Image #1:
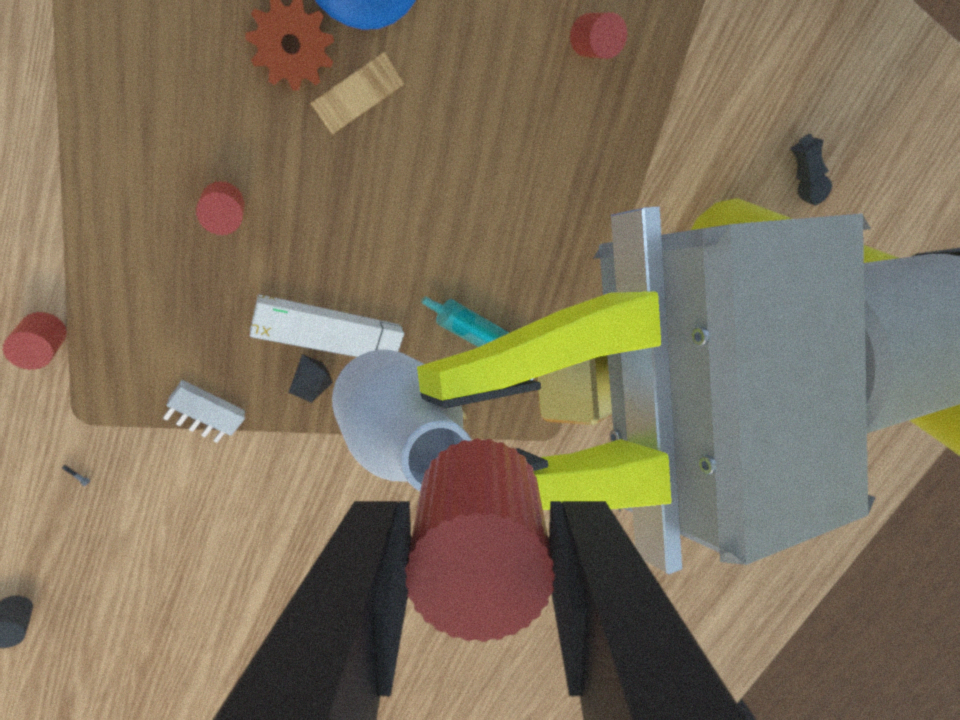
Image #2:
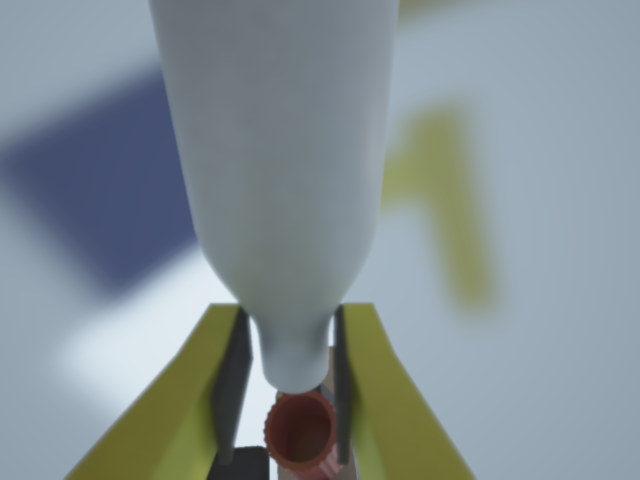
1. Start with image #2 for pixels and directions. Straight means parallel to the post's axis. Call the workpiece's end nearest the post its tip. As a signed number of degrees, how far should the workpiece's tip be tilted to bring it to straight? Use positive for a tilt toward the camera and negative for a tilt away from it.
-18°

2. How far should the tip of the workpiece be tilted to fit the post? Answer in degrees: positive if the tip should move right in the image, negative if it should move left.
+10°

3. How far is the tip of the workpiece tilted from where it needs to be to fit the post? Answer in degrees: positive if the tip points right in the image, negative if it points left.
-10°

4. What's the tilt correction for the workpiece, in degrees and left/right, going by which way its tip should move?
10° right

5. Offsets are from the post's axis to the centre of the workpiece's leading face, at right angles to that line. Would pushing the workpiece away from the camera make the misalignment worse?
No

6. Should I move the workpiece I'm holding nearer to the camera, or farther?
I should move it farther.
